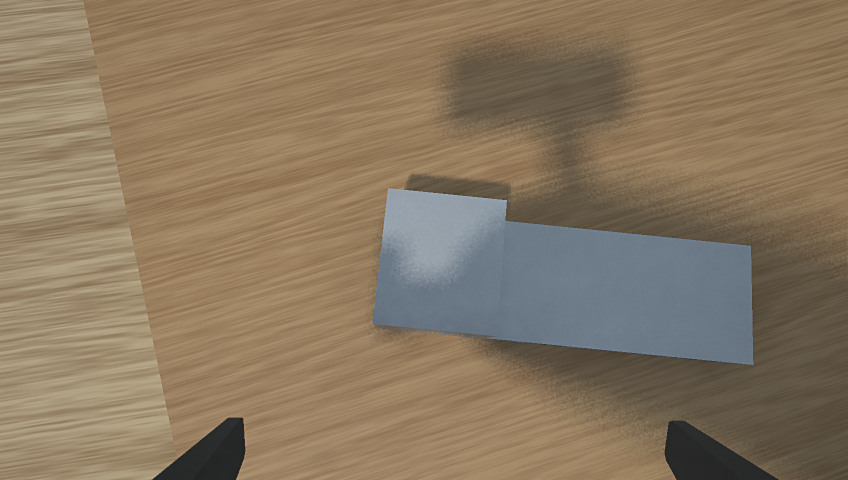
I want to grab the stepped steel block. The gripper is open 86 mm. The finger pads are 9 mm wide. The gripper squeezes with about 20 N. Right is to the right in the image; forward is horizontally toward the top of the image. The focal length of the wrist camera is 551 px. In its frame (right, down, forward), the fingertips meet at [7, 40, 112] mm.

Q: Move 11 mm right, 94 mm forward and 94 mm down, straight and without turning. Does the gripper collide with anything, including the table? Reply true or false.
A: false

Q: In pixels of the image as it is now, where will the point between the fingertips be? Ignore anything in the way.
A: [462, 156]

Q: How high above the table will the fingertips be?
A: 31 mm
